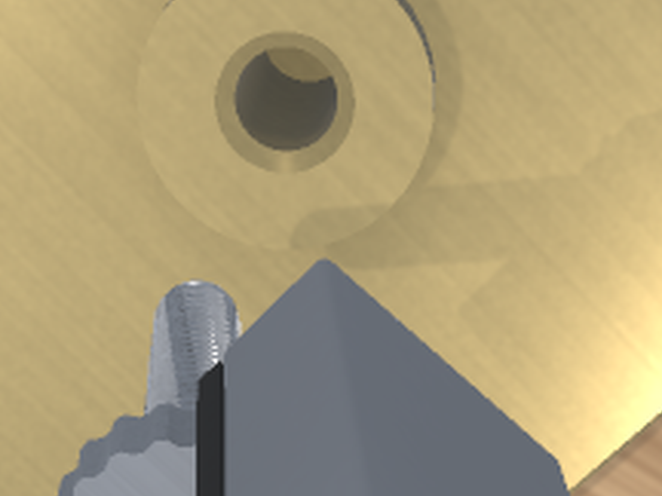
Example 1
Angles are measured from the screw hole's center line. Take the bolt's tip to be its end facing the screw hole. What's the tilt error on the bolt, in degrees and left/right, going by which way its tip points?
5° left
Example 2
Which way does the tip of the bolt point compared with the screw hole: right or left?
Left
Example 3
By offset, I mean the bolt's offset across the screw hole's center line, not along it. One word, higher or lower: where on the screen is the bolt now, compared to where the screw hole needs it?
lower
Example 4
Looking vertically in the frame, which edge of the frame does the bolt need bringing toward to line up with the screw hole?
The top edge
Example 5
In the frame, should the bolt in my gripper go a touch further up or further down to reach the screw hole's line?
up
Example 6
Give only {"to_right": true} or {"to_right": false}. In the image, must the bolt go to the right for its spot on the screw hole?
{"to_right": true}
